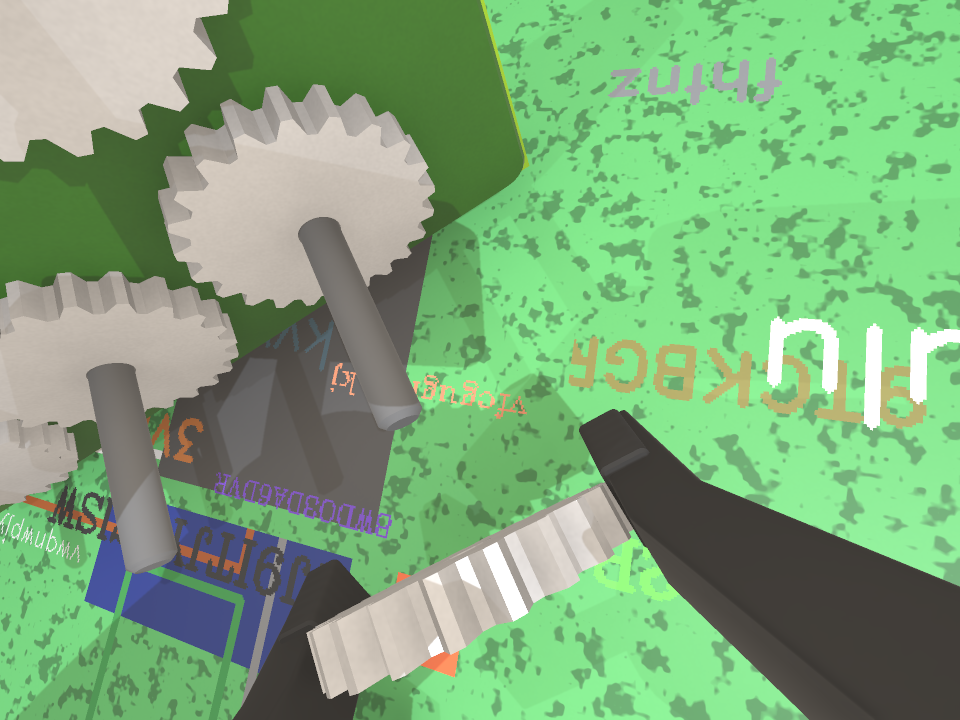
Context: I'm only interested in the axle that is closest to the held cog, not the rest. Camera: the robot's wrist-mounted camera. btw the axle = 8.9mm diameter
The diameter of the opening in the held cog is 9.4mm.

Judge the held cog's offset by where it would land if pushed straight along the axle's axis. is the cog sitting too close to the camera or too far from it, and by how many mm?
too far from the camera, 4 mm
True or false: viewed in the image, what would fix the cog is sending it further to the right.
False
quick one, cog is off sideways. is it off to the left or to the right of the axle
to the right
